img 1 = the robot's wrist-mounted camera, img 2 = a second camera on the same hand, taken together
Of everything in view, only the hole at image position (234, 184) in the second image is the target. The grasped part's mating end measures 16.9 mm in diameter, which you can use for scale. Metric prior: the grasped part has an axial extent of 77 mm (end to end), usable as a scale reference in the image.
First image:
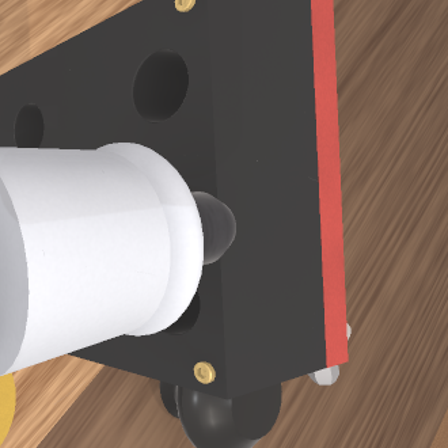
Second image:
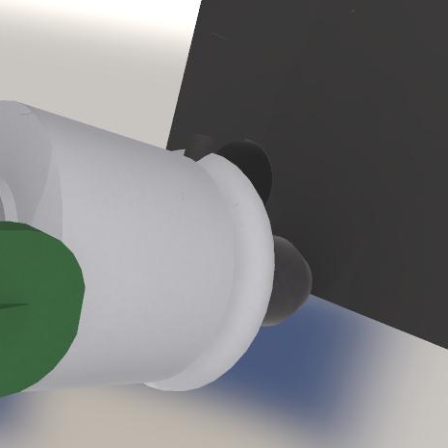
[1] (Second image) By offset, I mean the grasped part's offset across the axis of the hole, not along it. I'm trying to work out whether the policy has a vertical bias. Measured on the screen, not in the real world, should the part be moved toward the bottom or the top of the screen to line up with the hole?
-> Top
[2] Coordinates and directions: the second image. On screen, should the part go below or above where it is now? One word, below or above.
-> above
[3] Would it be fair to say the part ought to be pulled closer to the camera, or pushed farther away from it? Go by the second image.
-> pushed
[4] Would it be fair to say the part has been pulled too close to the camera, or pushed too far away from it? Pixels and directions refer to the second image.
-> pulled
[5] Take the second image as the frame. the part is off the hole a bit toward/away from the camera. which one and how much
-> toward, 15 mm
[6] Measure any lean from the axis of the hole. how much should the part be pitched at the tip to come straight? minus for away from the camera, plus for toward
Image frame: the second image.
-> -1.9°
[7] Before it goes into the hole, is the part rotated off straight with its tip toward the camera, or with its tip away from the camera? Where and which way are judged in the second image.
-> It's rotated with its tip toward the camera.
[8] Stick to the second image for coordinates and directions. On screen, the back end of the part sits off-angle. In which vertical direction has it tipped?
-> Up
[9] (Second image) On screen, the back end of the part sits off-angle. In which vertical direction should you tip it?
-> Down
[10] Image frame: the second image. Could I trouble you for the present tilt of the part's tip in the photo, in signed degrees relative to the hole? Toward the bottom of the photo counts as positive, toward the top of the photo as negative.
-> +3.5°
